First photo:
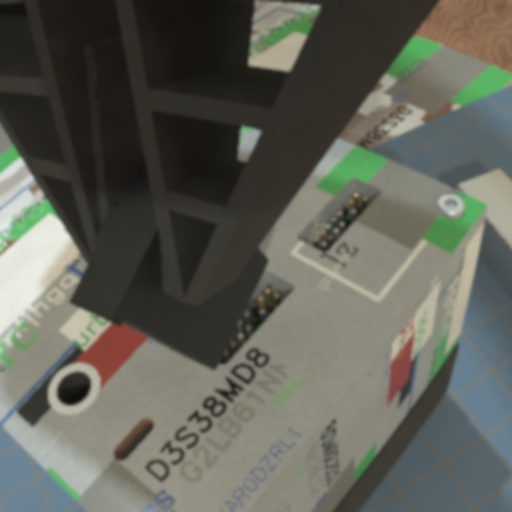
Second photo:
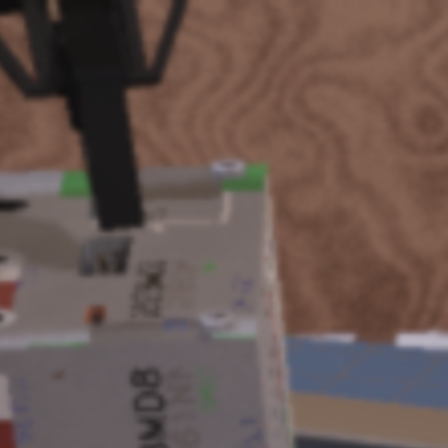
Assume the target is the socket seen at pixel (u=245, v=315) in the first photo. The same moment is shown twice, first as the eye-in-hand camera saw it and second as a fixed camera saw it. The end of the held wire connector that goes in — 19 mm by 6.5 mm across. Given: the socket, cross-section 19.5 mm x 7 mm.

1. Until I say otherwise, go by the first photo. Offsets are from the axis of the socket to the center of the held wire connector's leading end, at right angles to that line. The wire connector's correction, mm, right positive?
2.6 mm
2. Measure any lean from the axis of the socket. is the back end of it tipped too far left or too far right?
left
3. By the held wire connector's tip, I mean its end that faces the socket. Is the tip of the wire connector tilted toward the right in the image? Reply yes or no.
yes
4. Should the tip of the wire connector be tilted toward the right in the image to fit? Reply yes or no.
no
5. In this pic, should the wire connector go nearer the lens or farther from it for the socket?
Farther
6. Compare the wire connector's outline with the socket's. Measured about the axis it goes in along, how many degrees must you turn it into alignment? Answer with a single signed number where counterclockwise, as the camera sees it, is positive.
-8 degrees
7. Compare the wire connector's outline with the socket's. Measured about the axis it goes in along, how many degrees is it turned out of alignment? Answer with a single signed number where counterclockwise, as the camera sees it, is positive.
+8 degrees
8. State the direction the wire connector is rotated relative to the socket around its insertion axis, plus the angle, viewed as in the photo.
counterclockwise, 8°
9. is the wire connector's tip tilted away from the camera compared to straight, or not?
yes
